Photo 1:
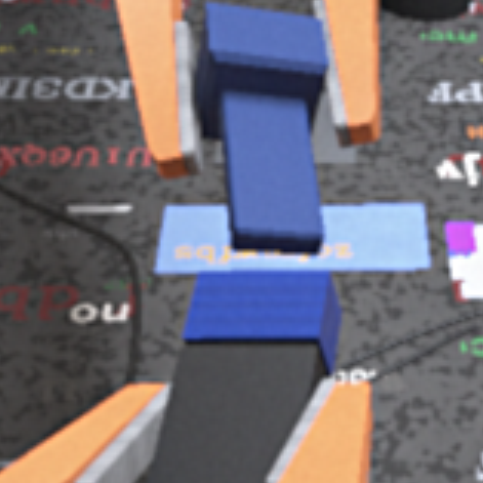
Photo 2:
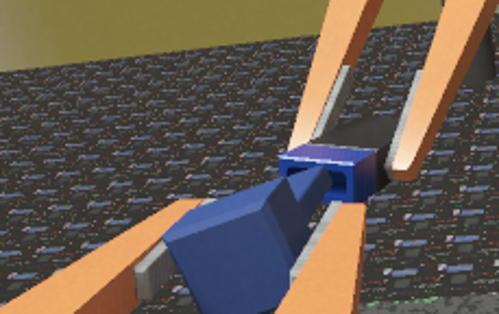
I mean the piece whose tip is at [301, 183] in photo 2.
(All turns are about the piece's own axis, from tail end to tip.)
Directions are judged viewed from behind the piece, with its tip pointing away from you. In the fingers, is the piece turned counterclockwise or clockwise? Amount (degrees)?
counterclockwise, 21.7°
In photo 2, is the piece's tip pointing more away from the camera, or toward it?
away
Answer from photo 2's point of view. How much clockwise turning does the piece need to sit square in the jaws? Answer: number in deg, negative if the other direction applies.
+21.7
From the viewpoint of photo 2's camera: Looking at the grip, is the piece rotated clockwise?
no
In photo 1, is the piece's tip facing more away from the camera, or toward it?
toward
